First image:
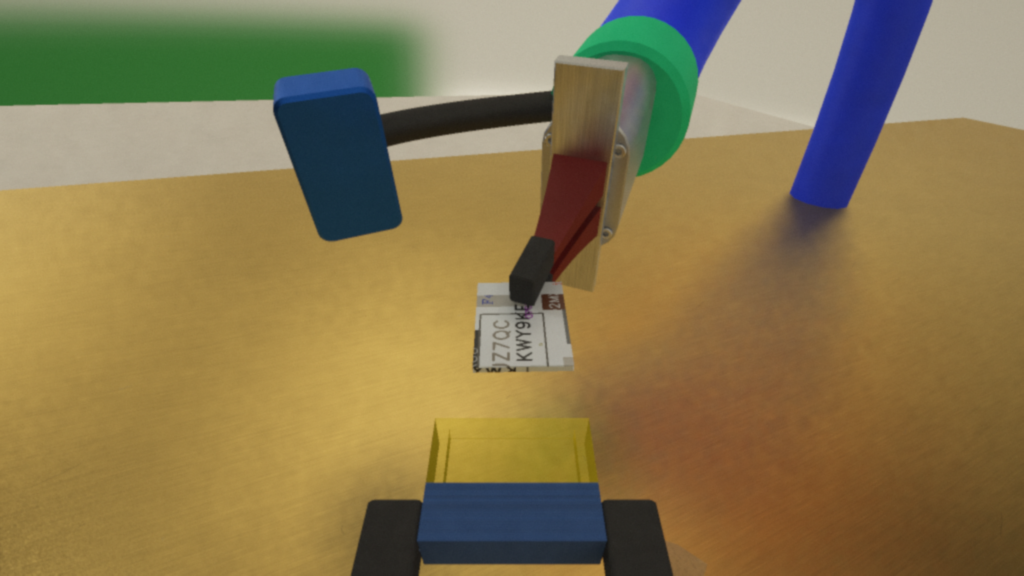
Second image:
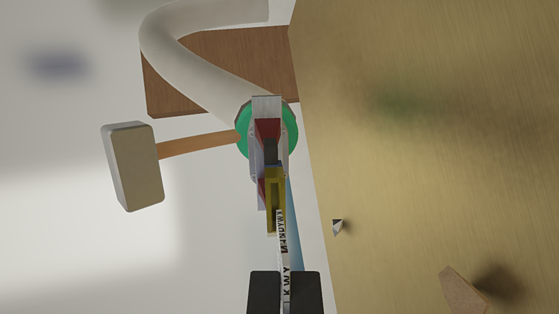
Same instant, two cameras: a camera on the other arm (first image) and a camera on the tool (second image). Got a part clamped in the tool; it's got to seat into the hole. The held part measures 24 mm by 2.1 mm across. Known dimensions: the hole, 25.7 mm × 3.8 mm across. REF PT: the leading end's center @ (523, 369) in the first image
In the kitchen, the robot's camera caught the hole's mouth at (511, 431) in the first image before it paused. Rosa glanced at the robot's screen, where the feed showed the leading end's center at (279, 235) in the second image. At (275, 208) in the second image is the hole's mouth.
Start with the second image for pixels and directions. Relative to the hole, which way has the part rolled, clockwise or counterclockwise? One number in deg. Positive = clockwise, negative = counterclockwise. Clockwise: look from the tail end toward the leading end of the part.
+0.6
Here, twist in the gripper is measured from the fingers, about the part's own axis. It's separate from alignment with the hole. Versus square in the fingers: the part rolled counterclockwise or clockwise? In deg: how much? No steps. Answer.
0.3 deg counterclockwise
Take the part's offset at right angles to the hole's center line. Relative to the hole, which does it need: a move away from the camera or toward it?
toward
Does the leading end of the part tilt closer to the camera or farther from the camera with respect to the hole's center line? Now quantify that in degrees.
0.8 deg farther
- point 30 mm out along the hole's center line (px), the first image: (511, 330)
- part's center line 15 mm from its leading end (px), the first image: (521, 325)
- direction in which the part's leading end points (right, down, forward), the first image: [0.01, 0.63, -0.78]
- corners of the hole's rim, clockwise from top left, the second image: (270, 183), (279, 183), (280, 231), (272, 232)
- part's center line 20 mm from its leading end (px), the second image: (283, 270)
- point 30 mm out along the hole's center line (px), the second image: (280, 250)
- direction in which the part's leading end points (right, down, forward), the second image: [-0.07, -0.31, 0.95]
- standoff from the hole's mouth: 17.1 mm
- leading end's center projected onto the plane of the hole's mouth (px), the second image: (276, 213)
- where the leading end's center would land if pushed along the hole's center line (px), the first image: (524, 432)
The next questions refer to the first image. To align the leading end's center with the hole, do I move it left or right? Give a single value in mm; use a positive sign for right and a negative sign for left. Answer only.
-2.7
